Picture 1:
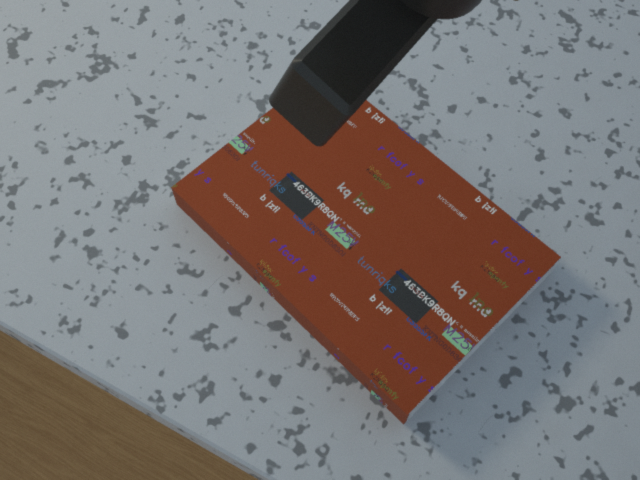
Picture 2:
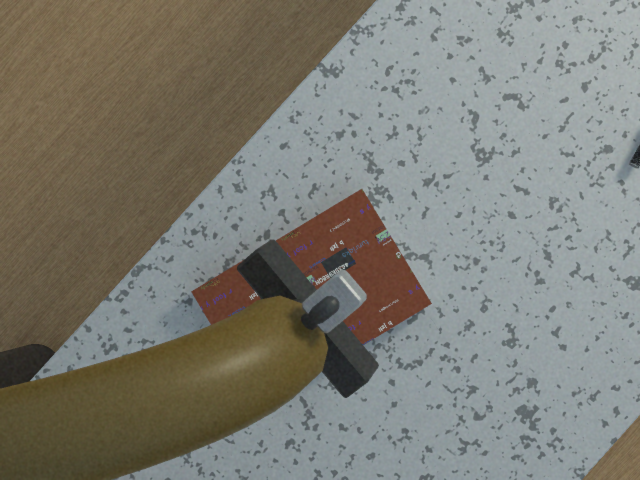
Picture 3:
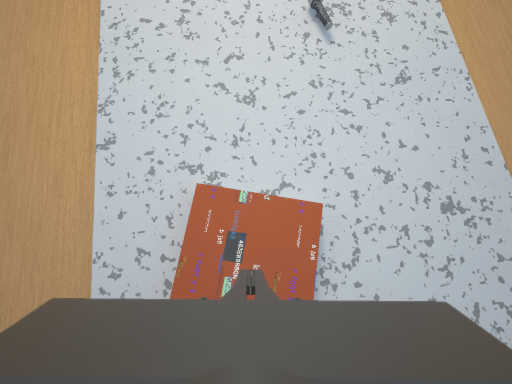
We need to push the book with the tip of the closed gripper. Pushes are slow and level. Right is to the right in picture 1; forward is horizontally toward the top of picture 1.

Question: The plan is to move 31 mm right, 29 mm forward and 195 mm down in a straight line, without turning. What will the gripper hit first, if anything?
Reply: The book
